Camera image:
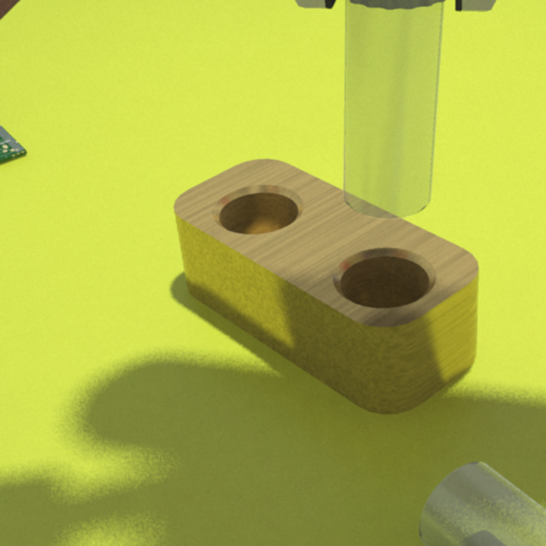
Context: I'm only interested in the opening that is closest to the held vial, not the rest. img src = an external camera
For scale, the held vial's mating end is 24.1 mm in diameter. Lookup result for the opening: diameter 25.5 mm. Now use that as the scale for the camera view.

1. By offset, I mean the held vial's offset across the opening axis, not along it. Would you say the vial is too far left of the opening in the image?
No

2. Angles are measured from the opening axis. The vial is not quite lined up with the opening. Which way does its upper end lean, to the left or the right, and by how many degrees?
To the right, 3°

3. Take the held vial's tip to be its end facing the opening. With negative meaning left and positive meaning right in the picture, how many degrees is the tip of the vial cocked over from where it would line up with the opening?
-3°

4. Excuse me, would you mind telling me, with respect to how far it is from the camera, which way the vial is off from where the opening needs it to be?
Too far from the camera

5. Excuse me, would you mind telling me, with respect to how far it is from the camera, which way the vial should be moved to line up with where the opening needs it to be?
Nearer the camera

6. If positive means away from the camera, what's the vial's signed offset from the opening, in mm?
+5.0 mm
